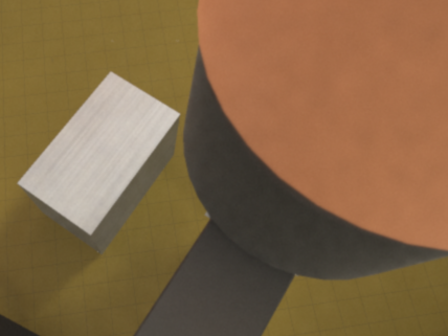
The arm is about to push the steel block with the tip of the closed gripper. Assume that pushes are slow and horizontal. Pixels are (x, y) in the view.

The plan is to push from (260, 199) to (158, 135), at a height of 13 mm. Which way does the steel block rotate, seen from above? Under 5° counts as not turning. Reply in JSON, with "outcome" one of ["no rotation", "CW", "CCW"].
{"outcome": "CCW"}
